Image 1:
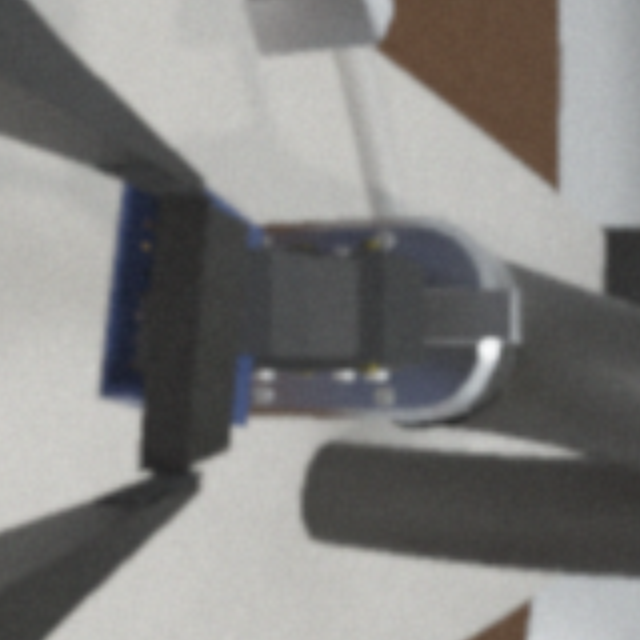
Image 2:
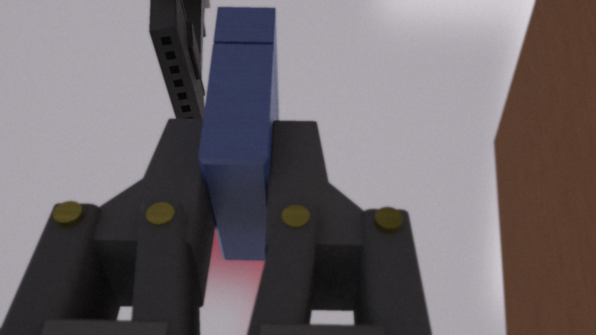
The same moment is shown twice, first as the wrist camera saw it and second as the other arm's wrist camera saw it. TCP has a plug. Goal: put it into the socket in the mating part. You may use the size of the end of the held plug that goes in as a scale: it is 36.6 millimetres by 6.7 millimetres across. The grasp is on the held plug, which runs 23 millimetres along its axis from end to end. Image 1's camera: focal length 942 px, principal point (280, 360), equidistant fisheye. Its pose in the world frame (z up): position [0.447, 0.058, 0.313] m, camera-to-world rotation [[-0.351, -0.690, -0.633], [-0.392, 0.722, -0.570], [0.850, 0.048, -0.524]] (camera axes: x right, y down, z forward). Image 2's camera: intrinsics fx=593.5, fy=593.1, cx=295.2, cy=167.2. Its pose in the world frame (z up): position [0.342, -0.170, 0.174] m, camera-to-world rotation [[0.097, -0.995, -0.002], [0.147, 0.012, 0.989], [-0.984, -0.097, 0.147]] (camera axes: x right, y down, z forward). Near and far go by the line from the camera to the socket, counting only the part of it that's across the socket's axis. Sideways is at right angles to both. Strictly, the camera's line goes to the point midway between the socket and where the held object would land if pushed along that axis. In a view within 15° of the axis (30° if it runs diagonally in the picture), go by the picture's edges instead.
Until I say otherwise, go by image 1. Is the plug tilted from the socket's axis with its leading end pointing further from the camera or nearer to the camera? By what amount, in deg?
further, 14°
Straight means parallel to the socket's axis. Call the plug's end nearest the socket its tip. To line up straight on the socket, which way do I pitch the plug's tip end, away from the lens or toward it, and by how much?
Toward the lens, 14°
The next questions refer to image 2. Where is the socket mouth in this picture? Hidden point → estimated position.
(252, 74)
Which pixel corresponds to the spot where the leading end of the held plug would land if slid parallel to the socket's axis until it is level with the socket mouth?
(178, 102)
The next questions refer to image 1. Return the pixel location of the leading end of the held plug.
(220, 335)
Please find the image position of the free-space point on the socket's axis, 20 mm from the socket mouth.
(72, 245)
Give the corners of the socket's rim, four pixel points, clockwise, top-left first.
(131, 180), (167, 176), (144, 386), (107, 385)
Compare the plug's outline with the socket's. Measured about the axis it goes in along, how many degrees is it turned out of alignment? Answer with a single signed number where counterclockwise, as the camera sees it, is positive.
-5 degrees
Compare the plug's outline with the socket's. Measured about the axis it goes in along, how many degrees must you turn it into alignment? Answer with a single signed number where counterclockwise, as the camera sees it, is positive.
+5 degrees
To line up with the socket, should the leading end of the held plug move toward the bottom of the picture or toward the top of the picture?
up
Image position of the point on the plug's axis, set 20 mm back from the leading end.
(178, 335)
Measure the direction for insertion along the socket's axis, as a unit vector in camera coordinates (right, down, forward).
[0.38, 0.19, 0.91]
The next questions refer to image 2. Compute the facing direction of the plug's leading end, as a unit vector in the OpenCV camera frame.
[0.15, 0.70, -0.70]
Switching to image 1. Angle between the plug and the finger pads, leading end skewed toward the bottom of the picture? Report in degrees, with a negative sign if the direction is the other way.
0
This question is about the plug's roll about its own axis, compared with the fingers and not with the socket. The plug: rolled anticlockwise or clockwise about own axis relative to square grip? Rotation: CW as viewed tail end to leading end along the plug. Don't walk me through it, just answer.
clockwise
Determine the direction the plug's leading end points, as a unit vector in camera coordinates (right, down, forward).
[0.22, -0.02, 0.97]
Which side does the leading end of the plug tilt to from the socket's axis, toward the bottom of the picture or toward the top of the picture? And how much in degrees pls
up, 7°
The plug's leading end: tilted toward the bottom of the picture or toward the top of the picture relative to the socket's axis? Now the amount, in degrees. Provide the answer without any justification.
up, 7°
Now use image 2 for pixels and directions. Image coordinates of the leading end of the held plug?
(180, 89)
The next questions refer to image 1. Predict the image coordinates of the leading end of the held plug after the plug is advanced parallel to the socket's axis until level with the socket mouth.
(231, 341)
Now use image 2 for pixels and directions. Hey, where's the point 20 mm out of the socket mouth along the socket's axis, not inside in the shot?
(257, 14)
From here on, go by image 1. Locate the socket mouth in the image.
(137, 279)
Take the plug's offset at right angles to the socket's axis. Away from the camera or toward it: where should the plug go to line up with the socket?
Away from it
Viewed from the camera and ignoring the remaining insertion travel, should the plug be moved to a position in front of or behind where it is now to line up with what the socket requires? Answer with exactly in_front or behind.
behind
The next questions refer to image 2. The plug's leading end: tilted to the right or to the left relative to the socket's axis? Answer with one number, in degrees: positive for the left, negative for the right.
-7
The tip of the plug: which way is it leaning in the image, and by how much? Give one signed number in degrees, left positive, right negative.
-7°
